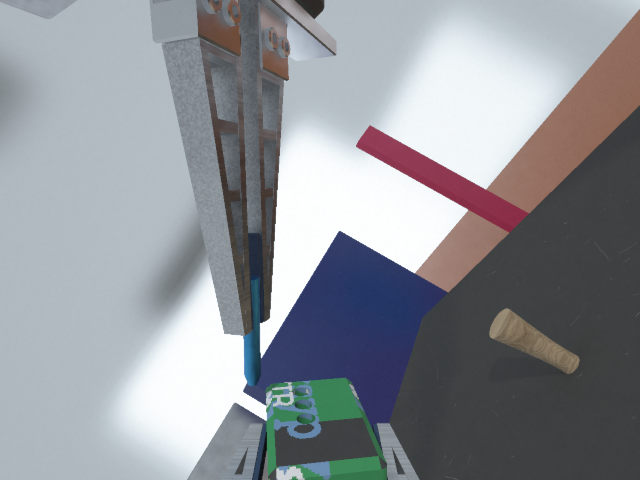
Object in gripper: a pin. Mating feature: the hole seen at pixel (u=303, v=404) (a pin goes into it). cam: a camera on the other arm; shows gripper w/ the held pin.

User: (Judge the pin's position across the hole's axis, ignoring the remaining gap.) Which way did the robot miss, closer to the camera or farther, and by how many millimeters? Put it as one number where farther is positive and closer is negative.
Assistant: +4 mm
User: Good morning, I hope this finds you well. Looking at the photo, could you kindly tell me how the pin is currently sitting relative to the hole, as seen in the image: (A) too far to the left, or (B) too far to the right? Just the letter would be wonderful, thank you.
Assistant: A
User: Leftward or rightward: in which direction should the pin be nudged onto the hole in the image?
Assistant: Rightward
